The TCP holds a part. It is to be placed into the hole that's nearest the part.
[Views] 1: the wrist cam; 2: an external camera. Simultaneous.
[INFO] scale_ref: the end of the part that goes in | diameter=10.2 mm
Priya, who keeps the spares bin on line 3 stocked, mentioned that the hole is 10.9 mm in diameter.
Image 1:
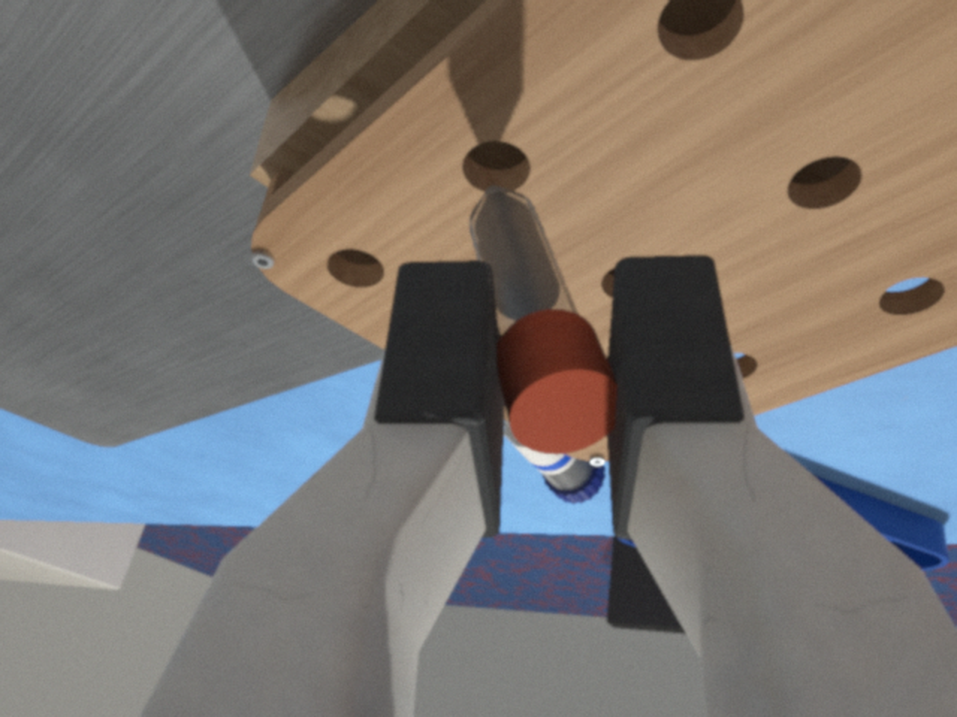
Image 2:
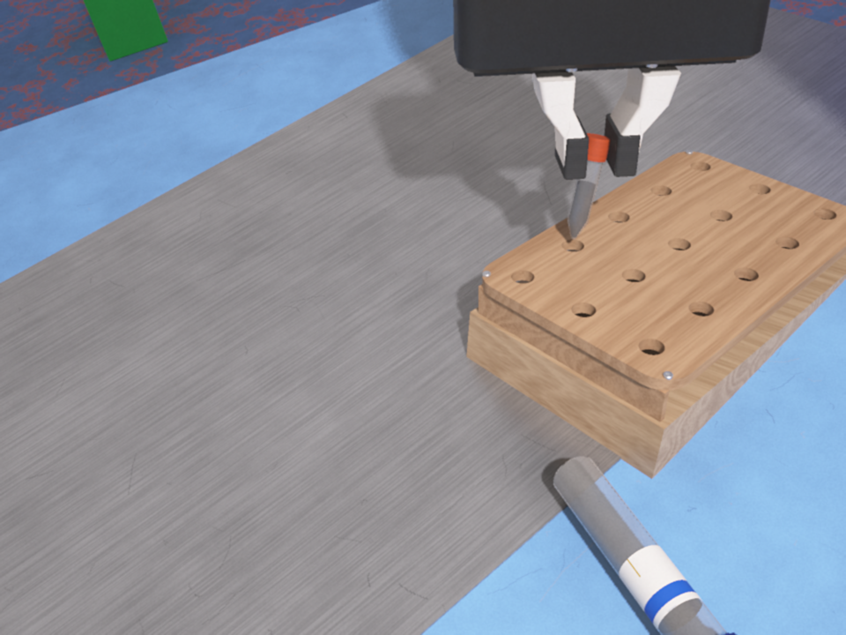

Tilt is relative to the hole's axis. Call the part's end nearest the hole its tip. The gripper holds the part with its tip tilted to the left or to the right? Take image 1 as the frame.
The tip is tilted to the left.
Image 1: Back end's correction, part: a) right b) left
b
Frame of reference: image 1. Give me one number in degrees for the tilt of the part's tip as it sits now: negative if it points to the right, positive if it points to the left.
+10.7°
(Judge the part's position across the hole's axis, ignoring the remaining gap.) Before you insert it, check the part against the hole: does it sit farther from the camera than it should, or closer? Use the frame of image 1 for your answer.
Farther
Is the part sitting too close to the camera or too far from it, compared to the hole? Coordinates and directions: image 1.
Too far
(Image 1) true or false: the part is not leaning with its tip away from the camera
false
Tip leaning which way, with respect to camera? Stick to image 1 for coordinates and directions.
Away from the camera.
